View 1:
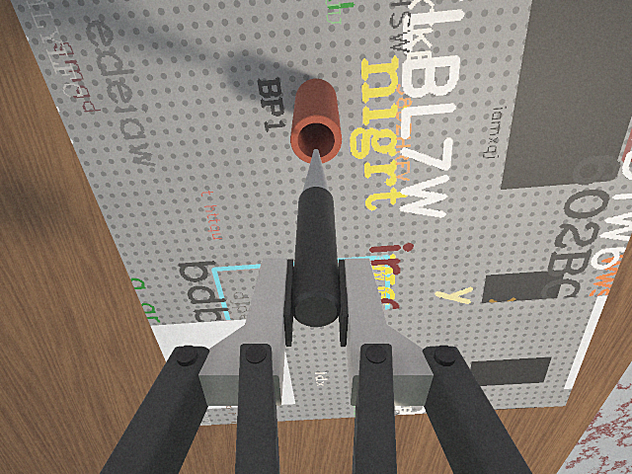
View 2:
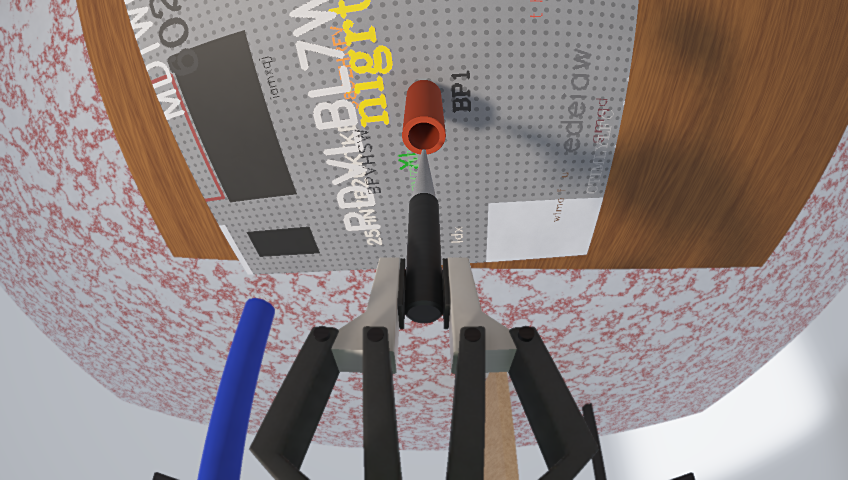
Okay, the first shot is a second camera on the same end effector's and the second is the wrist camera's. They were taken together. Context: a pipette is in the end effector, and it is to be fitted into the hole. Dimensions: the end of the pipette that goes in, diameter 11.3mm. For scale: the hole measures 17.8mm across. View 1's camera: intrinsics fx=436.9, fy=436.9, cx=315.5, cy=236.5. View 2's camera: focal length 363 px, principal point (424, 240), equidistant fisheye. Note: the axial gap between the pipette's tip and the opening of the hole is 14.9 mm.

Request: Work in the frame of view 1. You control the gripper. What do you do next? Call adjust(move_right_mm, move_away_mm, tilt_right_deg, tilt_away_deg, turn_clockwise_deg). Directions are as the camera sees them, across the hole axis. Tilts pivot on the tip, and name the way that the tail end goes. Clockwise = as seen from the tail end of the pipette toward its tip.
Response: adjust(0.0, 1.1, 0, 0, 0)
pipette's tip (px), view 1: (316, 151)
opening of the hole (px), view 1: (316, 140)
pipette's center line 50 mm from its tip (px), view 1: (316, 207)
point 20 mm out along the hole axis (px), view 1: (316, 158)
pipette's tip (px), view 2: (423, 151)
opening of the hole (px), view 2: (423, 136)
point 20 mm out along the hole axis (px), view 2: (423, 154)
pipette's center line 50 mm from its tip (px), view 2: (423, 210)
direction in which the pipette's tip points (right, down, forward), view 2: [0.00, -0.70, 0.72]
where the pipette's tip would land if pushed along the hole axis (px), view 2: (423, 138)
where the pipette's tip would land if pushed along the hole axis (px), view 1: (316, 138)
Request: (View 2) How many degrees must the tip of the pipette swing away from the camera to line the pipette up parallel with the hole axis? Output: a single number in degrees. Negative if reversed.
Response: 0
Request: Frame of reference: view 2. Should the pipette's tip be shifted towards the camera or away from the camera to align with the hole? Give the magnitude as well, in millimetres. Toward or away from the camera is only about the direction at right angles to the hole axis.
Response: towards, 1 mm
